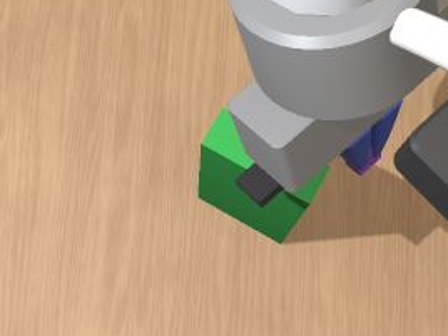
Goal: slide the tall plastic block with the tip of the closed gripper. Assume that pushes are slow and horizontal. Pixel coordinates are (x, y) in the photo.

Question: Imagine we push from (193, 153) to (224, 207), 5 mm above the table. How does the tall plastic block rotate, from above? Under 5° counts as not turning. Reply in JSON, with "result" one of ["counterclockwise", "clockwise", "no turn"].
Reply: {"result": "counterclockwise"}

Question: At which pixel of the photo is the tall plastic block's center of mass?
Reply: (255, 184)

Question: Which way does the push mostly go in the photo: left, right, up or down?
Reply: down
